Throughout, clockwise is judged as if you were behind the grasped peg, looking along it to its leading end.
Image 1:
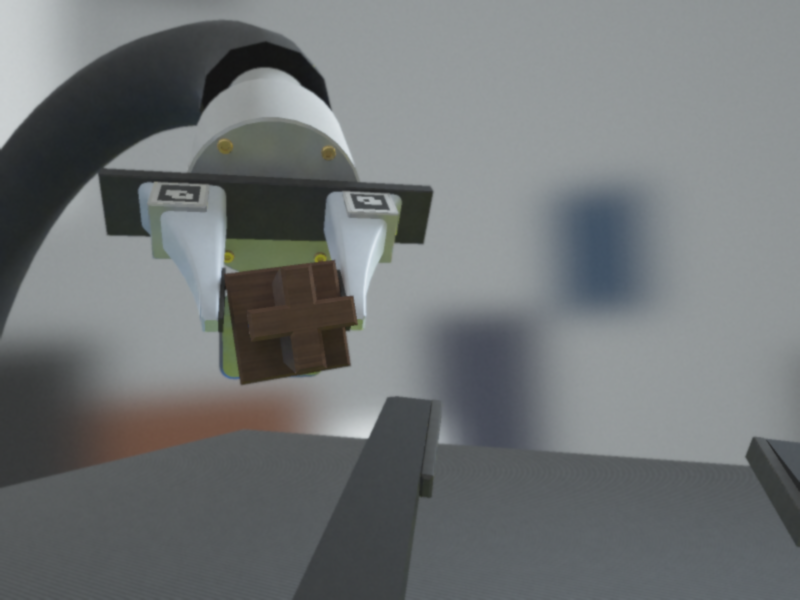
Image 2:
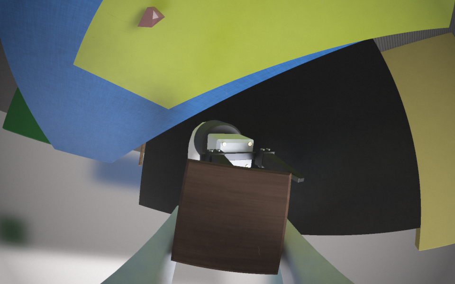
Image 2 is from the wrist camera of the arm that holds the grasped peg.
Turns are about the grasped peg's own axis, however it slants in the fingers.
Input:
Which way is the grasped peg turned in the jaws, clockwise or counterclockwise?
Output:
clockwise

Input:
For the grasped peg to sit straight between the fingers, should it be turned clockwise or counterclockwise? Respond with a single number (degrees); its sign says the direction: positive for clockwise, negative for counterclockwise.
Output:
-8
